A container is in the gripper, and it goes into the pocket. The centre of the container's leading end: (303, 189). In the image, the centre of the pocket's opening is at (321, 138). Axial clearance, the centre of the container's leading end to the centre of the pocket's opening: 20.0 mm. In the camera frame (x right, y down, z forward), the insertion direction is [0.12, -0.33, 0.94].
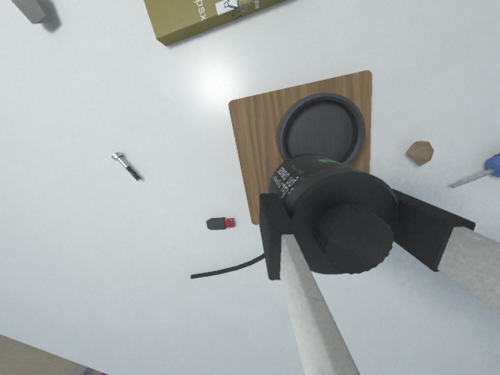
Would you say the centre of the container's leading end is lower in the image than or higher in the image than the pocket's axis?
lower
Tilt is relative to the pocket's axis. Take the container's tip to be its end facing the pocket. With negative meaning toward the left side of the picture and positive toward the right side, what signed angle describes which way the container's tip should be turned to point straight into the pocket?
+9°
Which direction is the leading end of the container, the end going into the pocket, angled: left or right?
left
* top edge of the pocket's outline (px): (325, 99)
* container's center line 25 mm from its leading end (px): (315, 202)
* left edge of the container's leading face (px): (270, 189)
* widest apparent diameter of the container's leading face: 69 px
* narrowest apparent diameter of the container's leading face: 61 px
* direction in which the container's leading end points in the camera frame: [-0.04, -0.32, 0.95]
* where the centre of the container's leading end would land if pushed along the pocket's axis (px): (299, 181)
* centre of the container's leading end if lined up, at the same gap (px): (328, 140)
